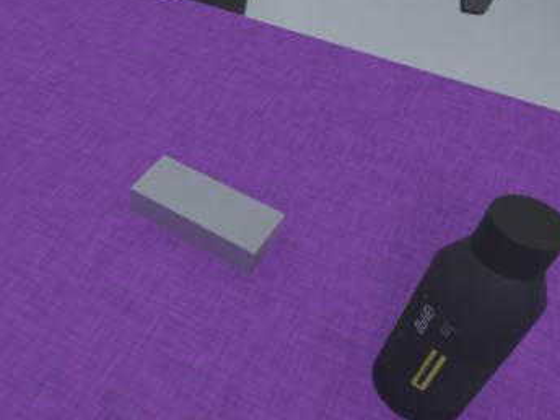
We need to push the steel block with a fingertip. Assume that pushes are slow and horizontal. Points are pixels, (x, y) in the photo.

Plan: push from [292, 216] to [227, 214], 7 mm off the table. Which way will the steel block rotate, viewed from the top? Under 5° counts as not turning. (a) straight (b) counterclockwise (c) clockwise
c
